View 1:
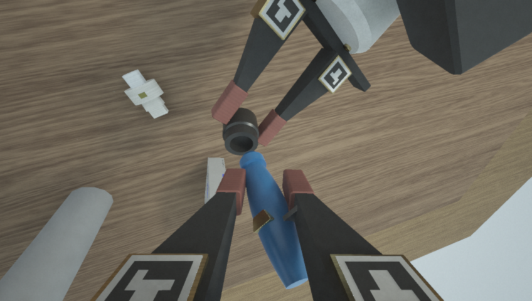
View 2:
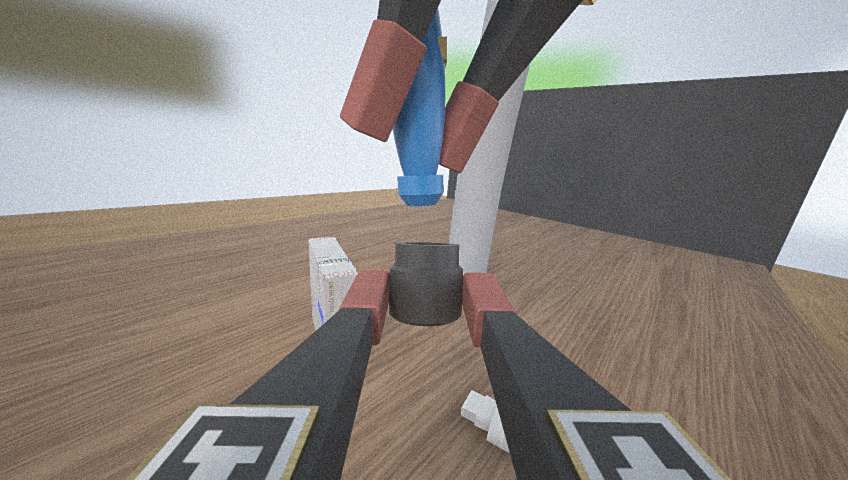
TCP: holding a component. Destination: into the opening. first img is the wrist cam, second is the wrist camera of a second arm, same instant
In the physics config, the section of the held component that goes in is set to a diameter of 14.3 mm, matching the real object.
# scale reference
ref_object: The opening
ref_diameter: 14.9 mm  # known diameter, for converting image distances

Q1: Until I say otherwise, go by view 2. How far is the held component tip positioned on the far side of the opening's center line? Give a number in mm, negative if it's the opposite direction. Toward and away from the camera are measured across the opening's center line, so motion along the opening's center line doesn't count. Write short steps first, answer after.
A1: View 2: tip at (421, 204), opening at (427, 243)
View 1: tip at (250, 157), opening at (241, 144)
Let g be the gap along the axis, d the offset away from view 2's camera, and s the offset to the right in view 2
s ≈ -2.2 mm
In view 2 it looks 12.3 mm out along the axis: 1.0 g + 0.06 d = 12.3
In view 1 it looks 4.5 mm across the axis (right is positive): -0.65 d - 0.76 s = 4.5
Solving: g = 12.6 mm, d = -4.4 mm
Answer: -4.4
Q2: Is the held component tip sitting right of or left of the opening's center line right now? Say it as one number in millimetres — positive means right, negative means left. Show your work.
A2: Tip at (421, 204), opening at (427, 243)
Gap along the axis ≈ 12.5 mm
Pushed straight in, it lands at (420, 244)
Its miss has a component of 6.7 px left
Scale that way ≈ 3.09 px/mm
Offset = 6.7 / 3.09 = 2.2 mm
Answer: -2.2
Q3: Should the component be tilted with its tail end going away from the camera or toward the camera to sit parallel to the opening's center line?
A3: away
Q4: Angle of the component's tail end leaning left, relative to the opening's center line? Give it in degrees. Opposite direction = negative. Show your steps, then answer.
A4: Tip at (421, 204)
30 mm back along its center line: (416, 101)
If it were straight, that would be at (424, 107)
The difference has a component of 7.0 px left
At about 3.33 px/mm, that's 7.0 / 3.33 = 2.1 mm
Its tail end leans asin(2.1 / 30) = 4° that way, so its tip points right
Answer: 4
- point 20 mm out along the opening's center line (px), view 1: (243, 169)
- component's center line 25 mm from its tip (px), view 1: (262, 190)
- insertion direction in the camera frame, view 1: [-0.13, -0.74, 0.66]
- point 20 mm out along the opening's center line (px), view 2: (428, 182)
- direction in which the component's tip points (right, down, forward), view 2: [0.04, 0.97, 0.23]
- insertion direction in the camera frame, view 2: [-0.03, 1.00, 0.04]
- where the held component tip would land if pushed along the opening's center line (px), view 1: (248, 142)
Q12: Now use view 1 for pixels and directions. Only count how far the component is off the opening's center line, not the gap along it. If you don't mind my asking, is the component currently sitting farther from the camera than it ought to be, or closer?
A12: closer
